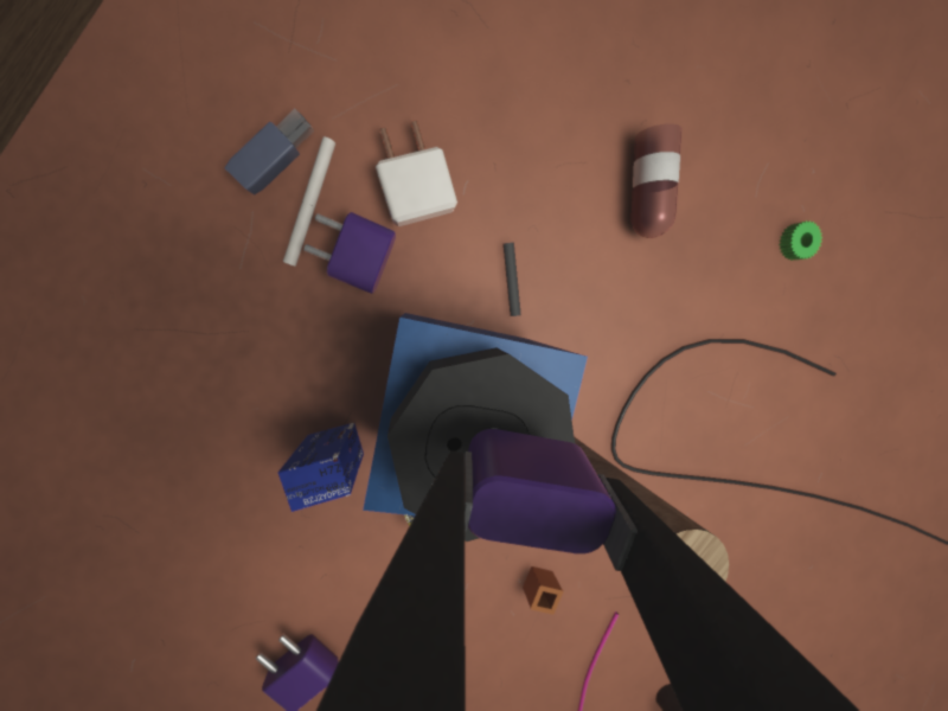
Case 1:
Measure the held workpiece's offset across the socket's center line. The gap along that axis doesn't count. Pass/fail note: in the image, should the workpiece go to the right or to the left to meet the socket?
To the left

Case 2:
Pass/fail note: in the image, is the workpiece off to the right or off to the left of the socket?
Off to the right

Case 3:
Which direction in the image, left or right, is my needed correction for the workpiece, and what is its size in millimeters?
Left, 15.4 mm

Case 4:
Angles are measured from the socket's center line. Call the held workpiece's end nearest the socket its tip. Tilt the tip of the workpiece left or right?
Left

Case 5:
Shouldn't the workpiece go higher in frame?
No

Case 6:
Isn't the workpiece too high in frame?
Yes

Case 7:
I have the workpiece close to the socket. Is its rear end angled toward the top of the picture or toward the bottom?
Bottom
